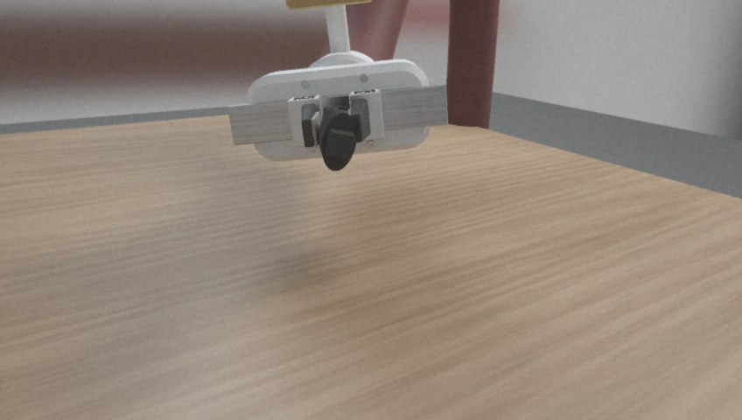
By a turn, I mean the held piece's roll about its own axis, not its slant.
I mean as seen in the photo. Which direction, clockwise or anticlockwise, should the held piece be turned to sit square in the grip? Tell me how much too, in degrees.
anticlockwise, 18°
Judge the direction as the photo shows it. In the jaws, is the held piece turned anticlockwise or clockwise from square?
clockwise
